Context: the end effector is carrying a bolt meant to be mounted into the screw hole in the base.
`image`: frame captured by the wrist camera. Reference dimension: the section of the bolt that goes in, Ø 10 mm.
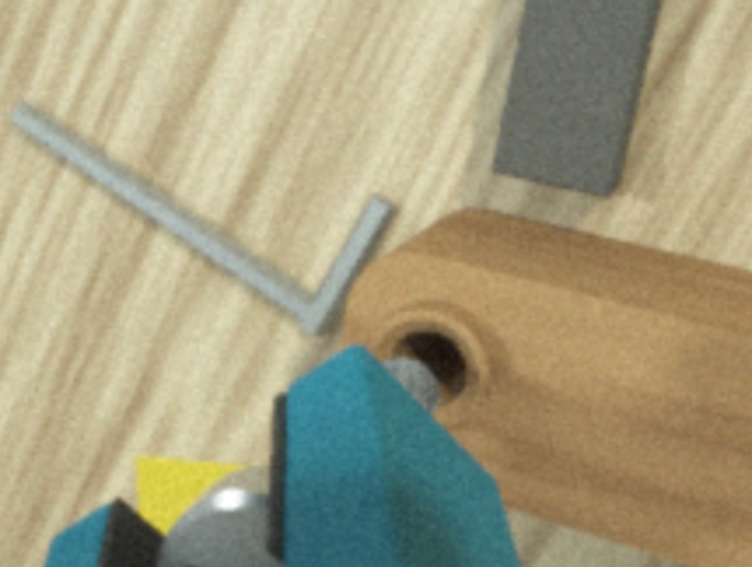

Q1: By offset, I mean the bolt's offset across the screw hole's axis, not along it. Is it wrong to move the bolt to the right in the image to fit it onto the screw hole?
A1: No
